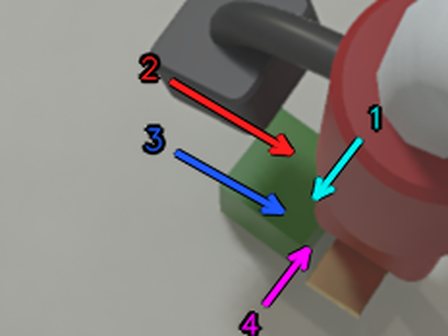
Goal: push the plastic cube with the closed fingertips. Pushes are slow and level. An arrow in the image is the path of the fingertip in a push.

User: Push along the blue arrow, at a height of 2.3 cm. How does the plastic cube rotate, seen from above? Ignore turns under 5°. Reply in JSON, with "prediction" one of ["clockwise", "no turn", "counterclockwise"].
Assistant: {"prediction": "counterclockwise"}
